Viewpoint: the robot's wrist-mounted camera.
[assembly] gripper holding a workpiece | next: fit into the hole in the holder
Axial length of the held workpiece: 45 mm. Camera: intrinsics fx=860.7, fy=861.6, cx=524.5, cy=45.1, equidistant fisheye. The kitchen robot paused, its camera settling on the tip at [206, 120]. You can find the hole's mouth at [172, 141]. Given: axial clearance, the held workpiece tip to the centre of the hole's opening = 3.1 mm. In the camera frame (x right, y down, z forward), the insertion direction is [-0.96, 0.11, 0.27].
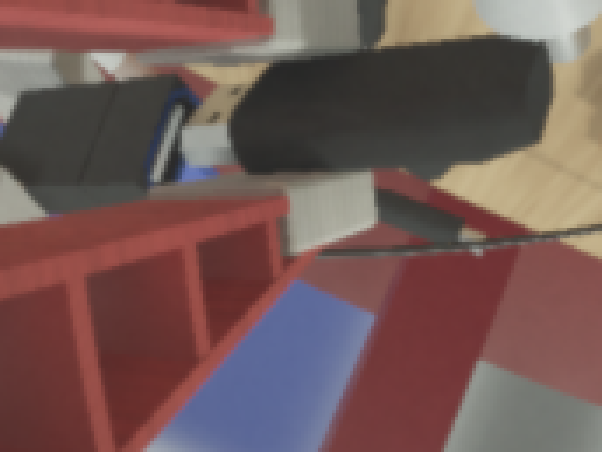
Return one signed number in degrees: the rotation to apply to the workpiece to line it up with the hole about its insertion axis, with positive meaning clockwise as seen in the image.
-22
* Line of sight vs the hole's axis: 51 degrees
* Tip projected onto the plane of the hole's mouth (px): [188, 121]
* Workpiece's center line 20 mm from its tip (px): [338, 109]
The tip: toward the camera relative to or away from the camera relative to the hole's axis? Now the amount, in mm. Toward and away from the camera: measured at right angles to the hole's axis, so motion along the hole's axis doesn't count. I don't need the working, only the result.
3.6 mm away
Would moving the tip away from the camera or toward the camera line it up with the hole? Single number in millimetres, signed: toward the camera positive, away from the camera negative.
3.6
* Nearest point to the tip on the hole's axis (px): [191, 140]
